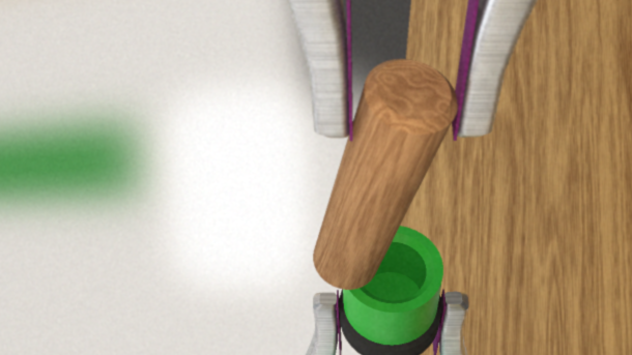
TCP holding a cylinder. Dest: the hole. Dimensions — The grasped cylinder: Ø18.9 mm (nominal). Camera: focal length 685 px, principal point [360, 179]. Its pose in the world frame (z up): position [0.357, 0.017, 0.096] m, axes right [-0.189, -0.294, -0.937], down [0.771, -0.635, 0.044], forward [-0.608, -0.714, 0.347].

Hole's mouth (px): [392, 266]
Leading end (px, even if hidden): [344, 261]
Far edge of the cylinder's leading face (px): [345, 238]
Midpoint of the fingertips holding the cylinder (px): [402, 129]
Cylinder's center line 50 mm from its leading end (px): [382, 166]
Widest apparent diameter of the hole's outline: 68 px
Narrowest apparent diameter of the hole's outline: 59 px
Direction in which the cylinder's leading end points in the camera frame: [-0.19, 0.53, 0.83]
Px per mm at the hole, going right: 3.5
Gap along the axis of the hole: 1.8 mm
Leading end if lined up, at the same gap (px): [392, 263]
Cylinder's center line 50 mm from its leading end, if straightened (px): [340, 147]
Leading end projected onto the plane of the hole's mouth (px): [344, 265]
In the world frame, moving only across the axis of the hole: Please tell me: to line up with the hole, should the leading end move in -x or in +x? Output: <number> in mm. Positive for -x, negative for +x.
2.0
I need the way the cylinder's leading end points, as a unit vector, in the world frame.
[-0.06, -0.87, 0.49]
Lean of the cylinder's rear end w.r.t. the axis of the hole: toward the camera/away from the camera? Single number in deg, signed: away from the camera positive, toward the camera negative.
-5
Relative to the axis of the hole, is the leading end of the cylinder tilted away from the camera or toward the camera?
Away
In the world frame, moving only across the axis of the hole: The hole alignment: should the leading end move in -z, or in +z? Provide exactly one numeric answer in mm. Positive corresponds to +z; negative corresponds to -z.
-13.1
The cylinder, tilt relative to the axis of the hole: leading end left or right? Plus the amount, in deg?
Left, 11 degrees
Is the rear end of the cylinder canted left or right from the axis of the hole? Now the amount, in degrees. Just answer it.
Right, 11 degrees
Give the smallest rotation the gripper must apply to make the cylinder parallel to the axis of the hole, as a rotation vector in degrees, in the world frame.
[12, 1, 3]
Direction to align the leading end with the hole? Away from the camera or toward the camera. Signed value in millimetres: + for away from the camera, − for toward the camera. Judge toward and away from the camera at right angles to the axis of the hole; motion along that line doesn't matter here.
-0.4
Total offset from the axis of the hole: 13.8 mm
